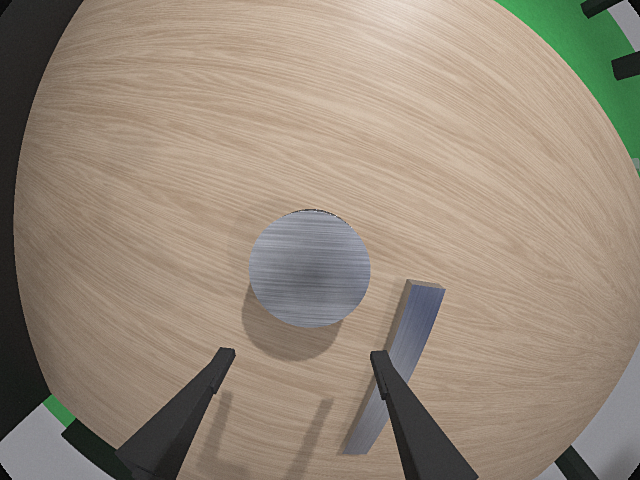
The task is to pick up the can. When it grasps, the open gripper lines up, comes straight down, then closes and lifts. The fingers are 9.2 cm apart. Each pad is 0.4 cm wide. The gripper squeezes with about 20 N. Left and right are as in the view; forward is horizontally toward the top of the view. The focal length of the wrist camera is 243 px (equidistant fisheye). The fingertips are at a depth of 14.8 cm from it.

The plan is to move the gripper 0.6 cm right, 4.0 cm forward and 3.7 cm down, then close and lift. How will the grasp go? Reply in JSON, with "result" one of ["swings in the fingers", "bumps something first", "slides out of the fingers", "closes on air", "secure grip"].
{"result": "secure grip"}

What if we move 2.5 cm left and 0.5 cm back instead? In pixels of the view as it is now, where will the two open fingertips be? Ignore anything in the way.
(205, 353) and (332, 362)

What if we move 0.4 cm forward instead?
(234, 347) and (370, 350)
